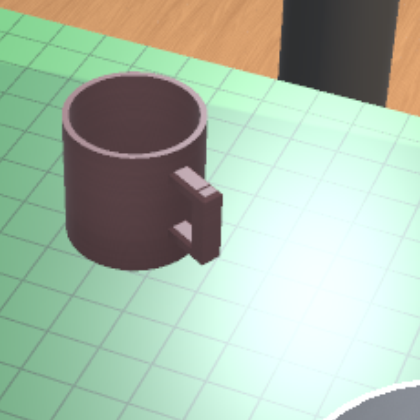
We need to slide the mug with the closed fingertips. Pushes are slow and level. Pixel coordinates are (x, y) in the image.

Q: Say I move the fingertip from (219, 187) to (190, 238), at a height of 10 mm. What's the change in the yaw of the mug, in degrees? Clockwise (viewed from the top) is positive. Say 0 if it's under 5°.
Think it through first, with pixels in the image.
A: In the image, it goes mostly down.
The center of mass is at (141, 185). Projected to the push's height, it's at (141, 216).
The push's line passes right of the center of mass.
Pushing down, right of the center of mass, turns it clockwise.
Answer: 28
